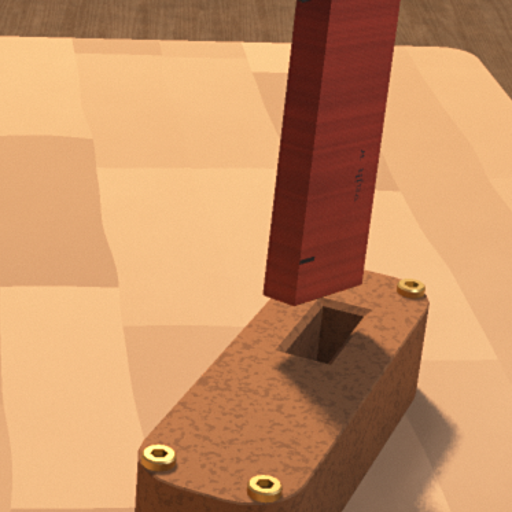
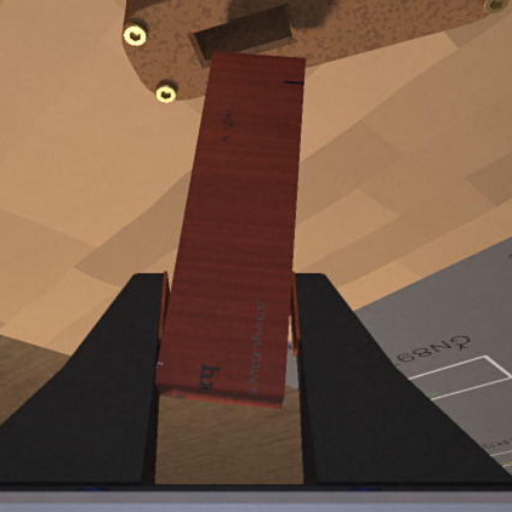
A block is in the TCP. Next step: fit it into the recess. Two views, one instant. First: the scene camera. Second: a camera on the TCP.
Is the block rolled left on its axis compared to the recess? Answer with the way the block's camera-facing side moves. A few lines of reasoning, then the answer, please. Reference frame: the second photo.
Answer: Across its tip, its midline runs from [213, 62] to [304, 69]
Matched to the recess, that would run from [216, 73] to [303, 58]
So it's rolled about 18° right
Answer: No

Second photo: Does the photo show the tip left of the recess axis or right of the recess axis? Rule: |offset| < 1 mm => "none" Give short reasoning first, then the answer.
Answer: Tip at [258, 66], recess at [243, 37]
Gap along the axis ≈ 9.5 mm
Pushed straight in, it lands at [257, 42]
Its miss has a component of 13.2 px right
Scale that way ≈ 3.85 px/mm
Offset = 13.2 / 3.85 = 3.4 mm
Answer: Right

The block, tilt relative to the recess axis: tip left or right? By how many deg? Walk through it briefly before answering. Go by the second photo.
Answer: Tip at [258, 66]
50 mm back along its center line: [238, 232]
If it were straight, that would be at [270, 223]
The difference has a component of 32.3 px left
At about 4.82 px/mm, that's 32.3 / 4.82 = 6.7 mm
Its tail end leans asin(6.7 / 50) = 8° that way, so its tip points right
Answer: 8 degrees right

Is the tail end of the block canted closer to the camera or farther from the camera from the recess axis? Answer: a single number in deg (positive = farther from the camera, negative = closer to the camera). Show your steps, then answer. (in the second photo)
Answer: If it were straight, the block would be seen about 38° from end-on
It's seen about 42° from end-on
Its tail end leans 42 - 38 = 4° farther from the camera, so its tip points closer to the camera
Answer: 4

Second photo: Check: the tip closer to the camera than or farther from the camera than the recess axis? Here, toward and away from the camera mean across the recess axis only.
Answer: Farther

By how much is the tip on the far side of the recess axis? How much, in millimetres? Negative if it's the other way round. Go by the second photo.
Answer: 1.9
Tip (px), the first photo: [313, 290]
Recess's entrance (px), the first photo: [325, 329]
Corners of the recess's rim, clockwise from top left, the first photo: [323, 300], [364, 310], [326, 360], [283, 349]
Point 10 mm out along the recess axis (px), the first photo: [330, 285]
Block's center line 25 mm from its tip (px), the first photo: [328, 169]
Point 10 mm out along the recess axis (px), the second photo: [244, 62]
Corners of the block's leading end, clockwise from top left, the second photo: [213, 50], [305, 57], [302, 81], [214, 74]
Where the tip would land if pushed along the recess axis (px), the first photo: [308, 332]
